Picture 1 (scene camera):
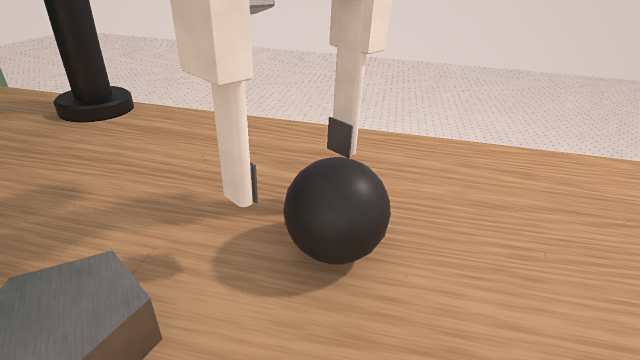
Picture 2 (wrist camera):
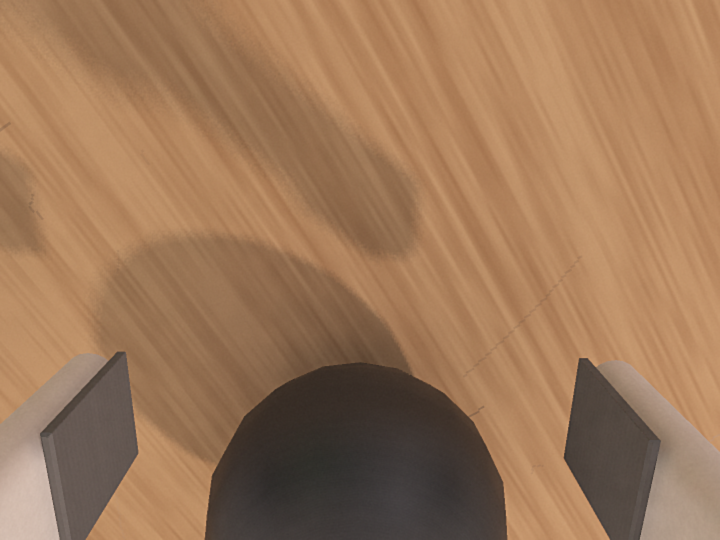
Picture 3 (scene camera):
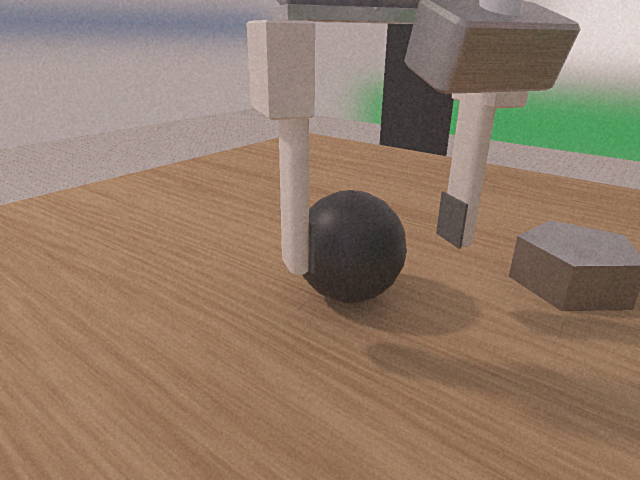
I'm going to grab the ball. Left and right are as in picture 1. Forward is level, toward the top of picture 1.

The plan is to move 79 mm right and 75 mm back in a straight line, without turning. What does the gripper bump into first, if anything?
Nothing
